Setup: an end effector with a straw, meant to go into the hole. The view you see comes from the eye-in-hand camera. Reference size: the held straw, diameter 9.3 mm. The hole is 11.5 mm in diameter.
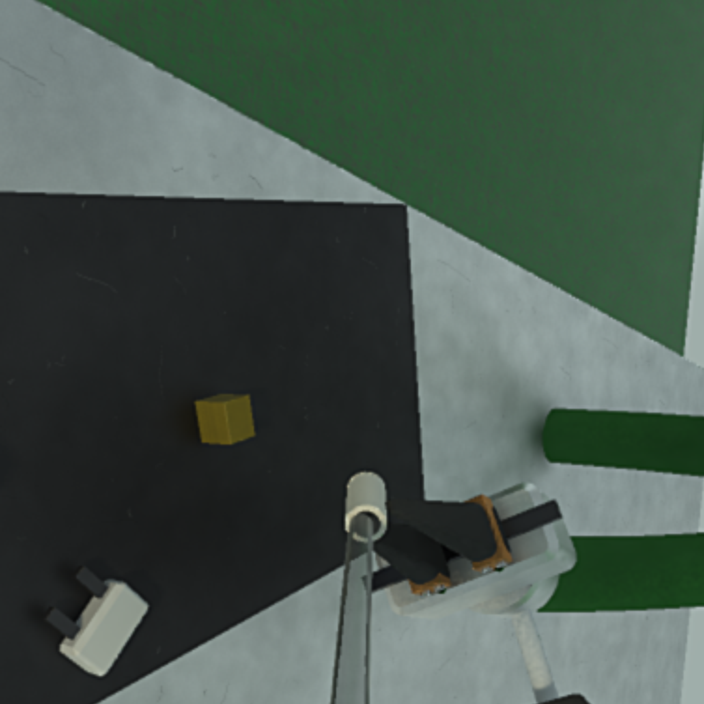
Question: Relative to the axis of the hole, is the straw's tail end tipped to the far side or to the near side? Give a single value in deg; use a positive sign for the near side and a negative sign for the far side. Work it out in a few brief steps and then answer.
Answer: If it were straight, the straw would be seen about 26° from end-on
It's seen about 19° from end-on
Its tail end leans 26 - 19 = 7° to the near side, so its tip points to the far side
=> 7
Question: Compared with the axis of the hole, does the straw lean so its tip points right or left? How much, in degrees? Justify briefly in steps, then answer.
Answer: Tip at (360, 525)
50 mm back along its center line: (357, 574)
If it were straight, that would be at (359, 592)
The difference has a component of 1.9 px left
At about 3.04 px/mm, that's 1.9 / 3.04 = 0.6 mm
Its tail end leans asin(0.6 / 50) = 1° that way, so its tip points right
=> right, 1°
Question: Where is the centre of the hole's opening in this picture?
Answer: (366, 524)
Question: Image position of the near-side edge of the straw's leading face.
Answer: (361, 513)
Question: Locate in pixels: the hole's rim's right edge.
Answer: (380, 524)
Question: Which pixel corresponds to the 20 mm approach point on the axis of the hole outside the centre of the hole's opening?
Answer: (365, 548)
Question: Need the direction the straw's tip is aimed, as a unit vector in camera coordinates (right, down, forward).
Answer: [-0.02, -0.31, 0.95]
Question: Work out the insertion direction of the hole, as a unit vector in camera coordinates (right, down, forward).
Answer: [-0.03, -0.43, 0.90]
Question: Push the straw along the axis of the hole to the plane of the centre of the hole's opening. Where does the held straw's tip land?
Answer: (360, 523)
